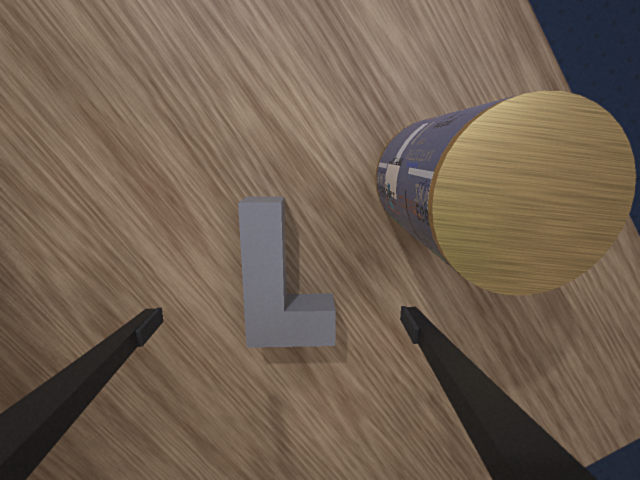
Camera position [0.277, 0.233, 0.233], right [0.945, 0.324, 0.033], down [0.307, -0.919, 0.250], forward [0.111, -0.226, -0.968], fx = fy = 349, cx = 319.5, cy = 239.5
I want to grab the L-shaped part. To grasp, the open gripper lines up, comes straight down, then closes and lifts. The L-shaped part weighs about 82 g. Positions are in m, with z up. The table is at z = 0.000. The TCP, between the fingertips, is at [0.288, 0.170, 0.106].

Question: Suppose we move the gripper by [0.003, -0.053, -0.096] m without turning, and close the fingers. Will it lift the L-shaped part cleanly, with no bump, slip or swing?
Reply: Yes

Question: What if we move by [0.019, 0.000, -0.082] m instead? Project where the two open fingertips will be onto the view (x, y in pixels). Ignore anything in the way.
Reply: [245, 262] and [394, 262]

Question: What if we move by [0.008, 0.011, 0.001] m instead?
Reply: [190, 296] and [430, 294]

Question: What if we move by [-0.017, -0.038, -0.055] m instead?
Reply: [158, 320] and [324, 319]

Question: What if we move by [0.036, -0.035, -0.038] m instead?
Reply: [244, 357] and [418, 355]

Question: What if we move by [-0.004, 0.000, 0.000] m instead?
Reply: [152, 311] and [390, 309]

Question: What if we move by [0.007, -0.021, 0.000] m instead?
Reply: [168, 364] and [396, 361]

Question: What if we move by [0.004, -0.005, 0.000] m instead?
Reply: [170, 328] and [404, 326]

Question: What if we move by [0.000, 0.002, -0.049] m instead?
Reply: [200, 269] and [378, 269]
